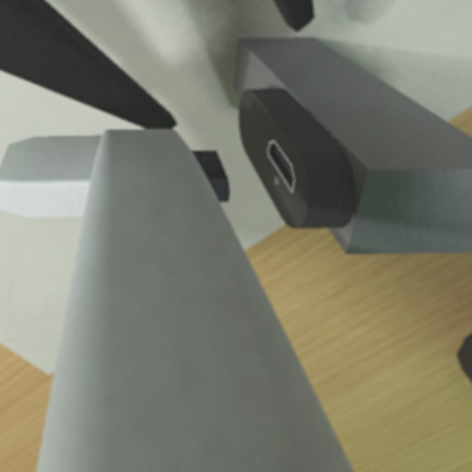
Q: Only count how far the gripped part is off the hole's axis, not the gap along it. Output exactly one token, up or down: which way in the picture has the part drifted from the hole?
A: down
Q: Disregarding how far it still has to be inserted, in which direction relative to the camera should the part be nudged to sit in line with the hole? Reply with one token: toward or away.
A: away
